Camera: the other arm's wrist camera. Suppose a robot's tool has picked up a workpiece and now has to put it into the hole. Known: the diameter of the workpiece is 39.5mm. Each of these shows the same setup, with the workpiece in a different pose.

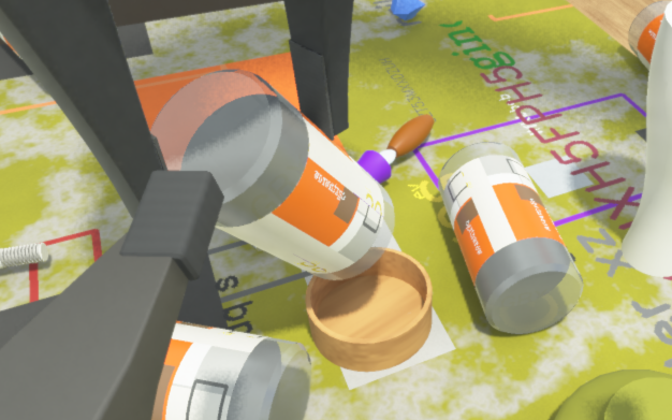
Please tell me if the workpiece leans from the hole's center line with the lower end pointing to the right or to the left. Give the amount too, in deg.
22.8 deg right
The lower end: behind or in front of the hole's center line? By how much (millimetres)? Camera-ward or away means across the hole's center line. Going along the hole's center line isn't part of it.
7 mm behind
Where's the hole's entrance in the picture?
(369, 291)
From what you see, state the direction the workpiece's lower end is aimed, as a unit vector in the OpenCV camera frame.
[0.25, 0.34, 0.91]

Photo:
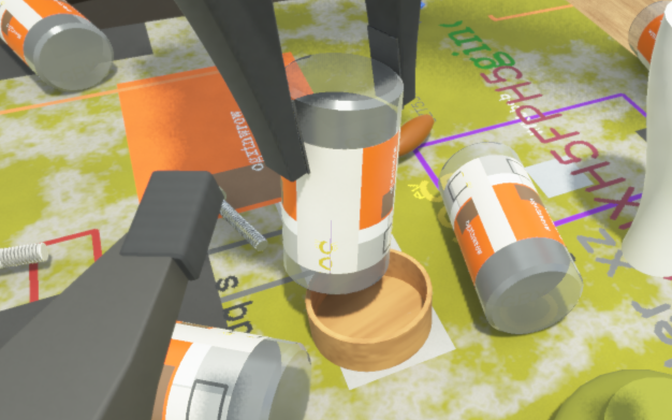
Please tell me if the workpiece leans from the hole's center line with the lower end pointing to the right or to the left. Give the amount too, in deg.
6.9 deg left
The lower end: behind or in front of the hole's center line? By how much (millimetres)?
12 mm behind
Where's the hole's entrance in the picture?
(369, 291)
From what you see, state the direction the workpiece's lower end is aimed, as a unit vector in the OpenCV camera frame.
[-0.15, 0.82, 0.56]

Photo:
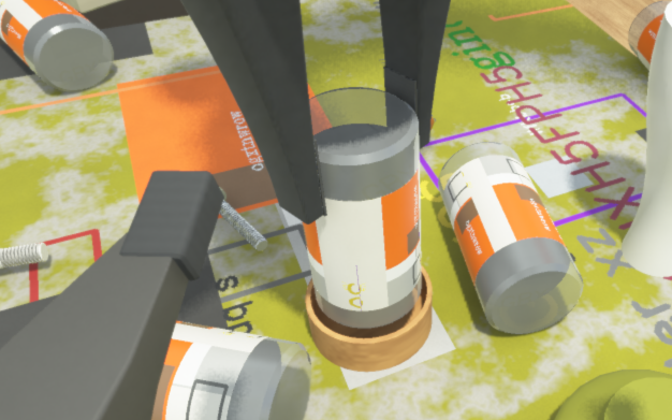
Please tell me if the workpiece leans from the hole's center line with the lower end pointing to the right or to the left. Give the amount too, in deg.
0.0 deg
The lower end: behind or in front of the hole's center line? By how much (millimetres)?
0 mm
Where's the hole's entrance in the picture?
(369, 291)
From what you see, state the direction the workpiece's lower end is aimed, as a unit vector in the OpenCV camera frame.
[-0.06, 0.74, 0.67]

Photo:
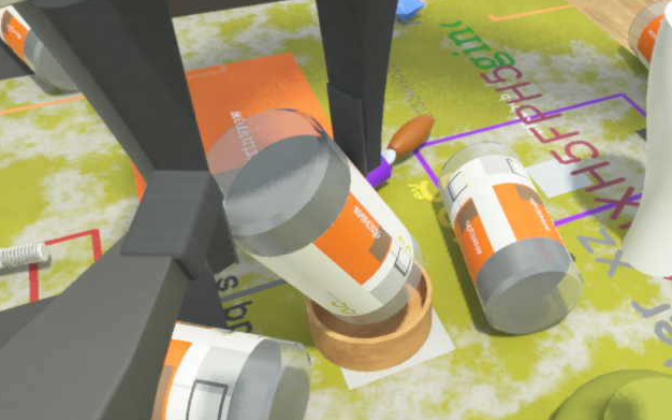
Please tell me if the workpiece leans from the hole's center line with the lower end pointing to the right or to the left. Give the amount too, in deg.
20.7 deg right
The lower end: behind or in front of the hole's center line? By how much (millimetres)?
3 mm in front
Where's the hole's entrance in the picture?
(369, 291)
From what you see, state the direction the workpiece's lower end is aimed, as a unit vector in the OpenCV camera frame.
[0.24, 0.46, 0.85]

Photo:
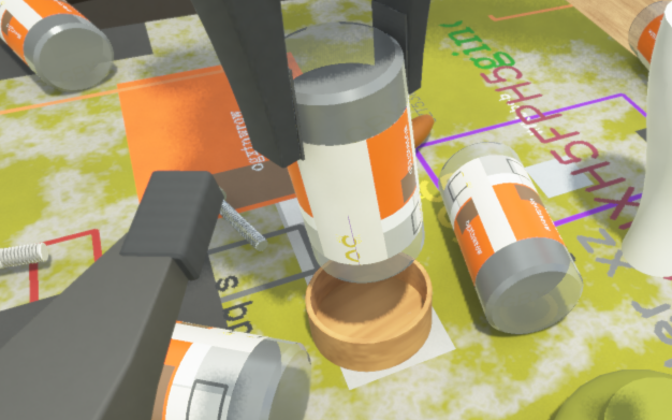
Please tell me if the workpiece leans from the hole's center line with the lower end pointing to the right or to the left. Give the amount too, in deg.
4.4 deg right
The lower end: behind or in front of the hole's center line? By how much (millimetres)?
2 mm behind
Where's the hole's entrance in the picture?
(369, 291)
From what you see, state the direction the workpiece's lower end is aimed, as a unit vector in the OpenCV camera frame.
[0.01, 0.70, 0.71]

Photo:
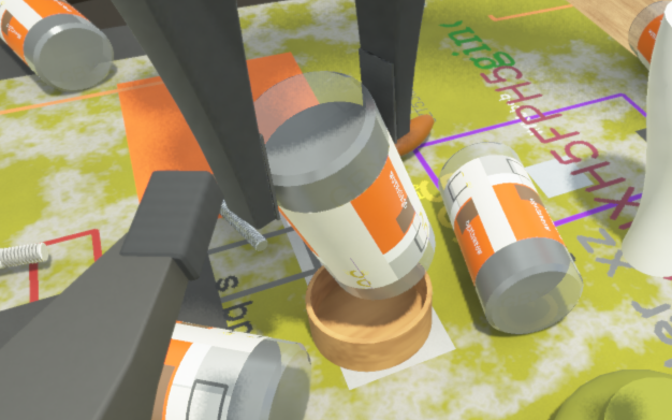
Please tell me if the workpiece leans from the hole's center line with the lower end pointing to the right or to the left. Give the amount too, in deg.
14.5 deg right
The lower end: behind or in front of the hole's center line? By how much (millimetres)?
4 mm behind
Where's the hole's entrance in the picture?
(369, 291)
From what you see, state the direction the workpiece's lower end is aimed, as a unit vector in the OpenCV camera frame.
[0.15, 0.52, 0.84]

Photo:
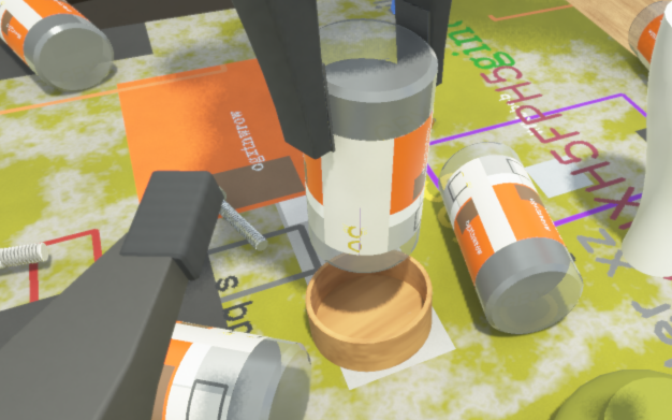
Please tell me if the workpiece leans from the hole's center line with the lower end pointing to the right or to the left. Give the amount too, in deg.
4.2 deg left
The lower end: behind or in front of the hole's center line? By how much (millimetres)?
8 mm behind
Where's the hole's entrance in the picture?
(369, 291)
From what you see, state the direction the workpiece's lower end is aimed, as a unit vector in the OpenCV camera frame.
[-0.15, 0.69, 0.71]

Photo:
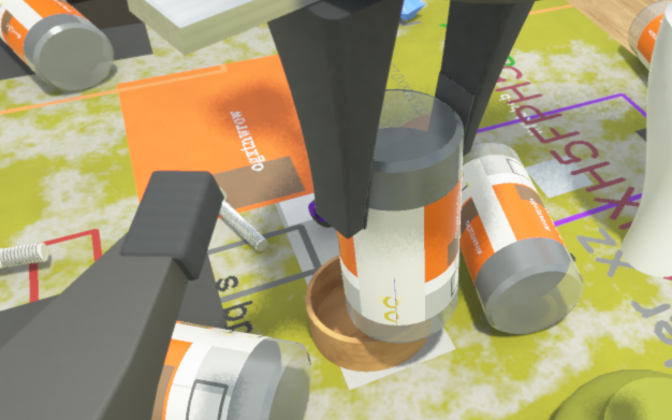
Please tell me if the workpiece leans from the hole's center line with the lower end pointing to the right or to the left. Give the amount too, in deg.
0.0 deg
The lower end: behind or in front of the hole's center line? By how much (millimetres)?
13 mm in front
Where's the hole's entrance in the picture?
(369, 291)
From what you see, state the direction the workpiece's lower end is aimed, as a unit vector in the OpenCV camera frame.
[-0.06, 0.74, 0.66]
